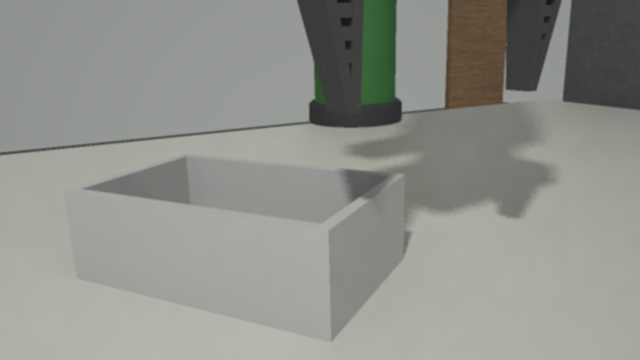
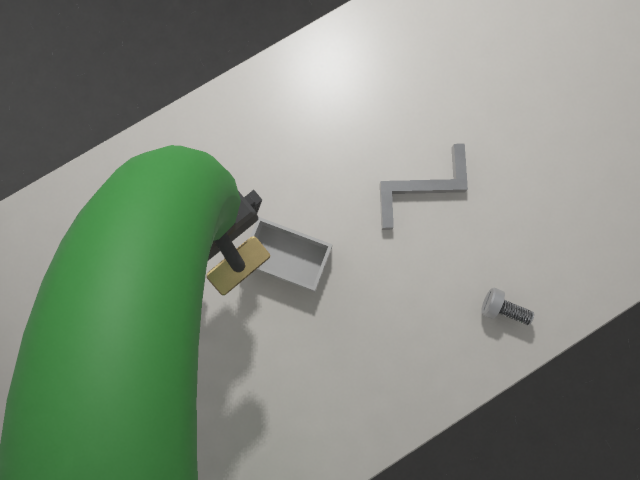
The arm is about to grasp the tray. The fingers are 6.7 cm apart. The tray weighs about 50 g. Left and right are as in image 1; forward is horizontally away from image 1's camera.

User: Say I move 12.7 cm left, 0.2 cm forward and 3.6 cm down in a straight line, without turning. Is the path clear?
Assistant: Yes
